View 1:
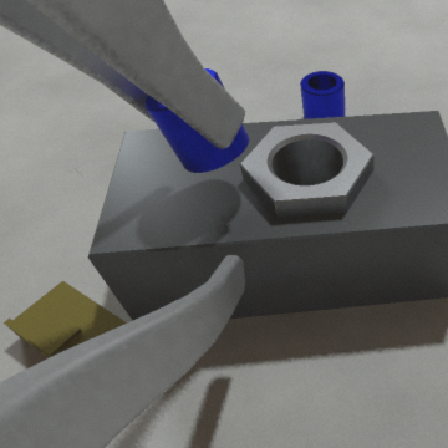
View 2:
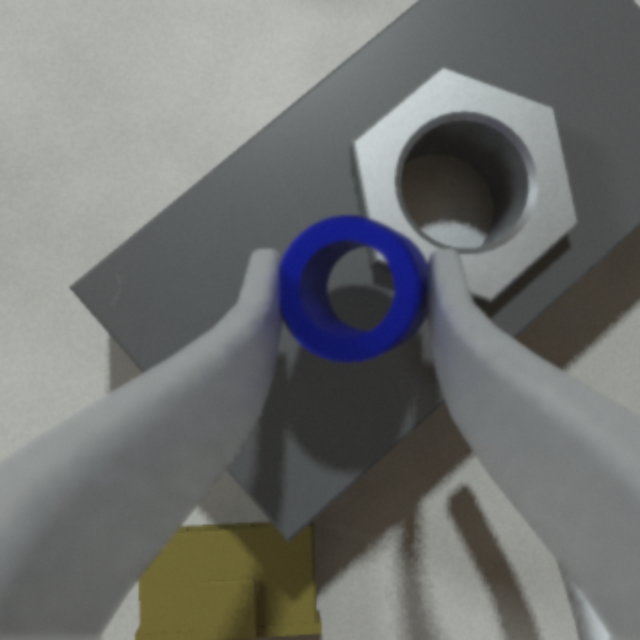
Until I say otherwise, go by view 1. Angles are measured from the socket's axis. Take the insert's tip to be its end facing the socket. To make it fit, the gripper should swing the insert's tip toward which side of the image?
Left
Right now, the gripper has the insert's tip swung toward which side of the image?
Right
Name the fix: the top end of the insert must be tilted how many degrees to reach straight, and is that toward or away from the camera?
8.5 degrees toward the camera
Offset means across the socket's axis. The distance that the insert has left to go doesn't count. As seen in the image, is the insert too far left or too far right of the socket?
Too far left
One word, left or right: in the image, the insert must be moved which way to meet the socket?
right
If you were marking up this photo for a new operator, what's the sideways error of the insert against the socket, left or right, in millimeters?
Left, 24.4 mm
